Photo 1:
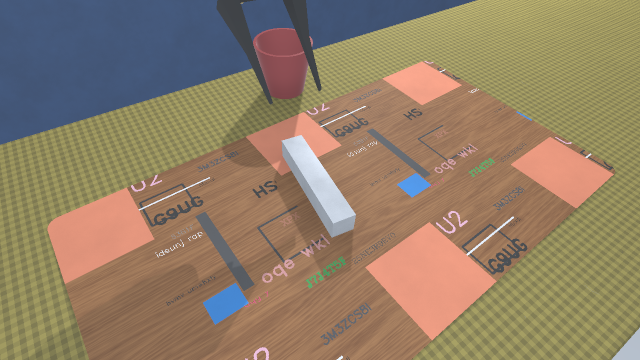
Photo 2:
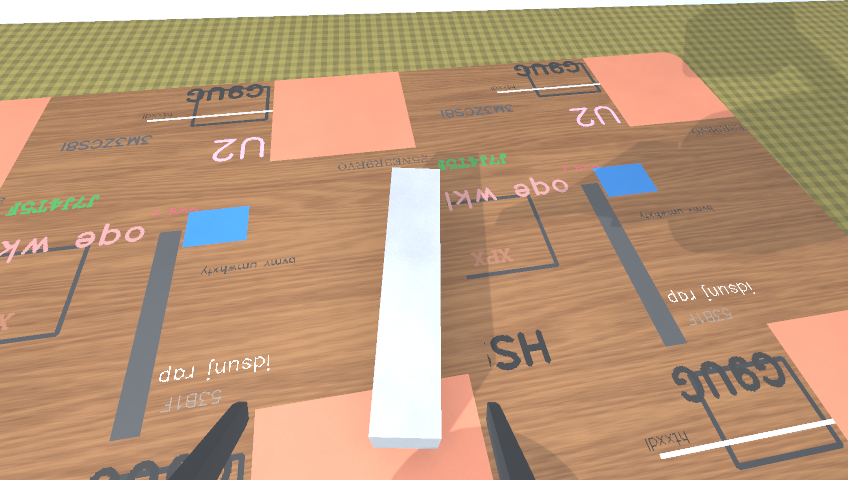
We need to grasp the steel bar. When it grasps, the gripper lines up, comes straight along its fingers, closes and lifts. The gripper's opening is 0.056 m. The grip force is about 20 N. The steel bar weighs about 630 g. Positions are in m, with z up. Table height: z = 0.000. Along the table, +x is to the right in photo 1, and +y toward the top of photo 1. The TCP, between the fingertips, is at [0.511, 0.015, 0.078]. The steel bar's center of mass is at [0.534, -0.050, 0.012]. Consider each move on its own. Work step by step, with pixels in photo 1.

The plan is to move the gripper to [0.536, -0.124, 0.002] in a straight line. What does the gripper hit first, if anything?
Path of the gripper's tip: [296, 97] to [316, 244]
Height above the table: 0.078 m to 0.002 m
After 0.111 m, a finger hits the steel bar at [333, 187].
Answer: The steel bar

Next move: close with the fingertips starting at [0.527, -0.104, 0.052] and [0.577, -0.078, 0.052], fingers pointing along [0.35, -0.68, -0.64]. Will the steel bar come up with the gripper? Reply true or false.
Open fingertips: [308, 196] and [360, 177]
Their height above the table: 0.052 m
Way in: clear.
Between the pads: nothing. They close 0.032 m to the side of it.
Answer: false

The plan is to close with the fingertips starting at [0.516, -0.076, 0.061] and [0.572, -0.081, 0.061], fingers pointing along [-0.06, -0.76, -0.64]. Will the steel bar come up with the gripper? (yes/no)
Open fingertips: [297, 167] and [356, 172]
Their height above the table: 0.061 m
Way in: clear.
Between the pads: nothing. They close 0.045 m to the side of it.
Answer: no
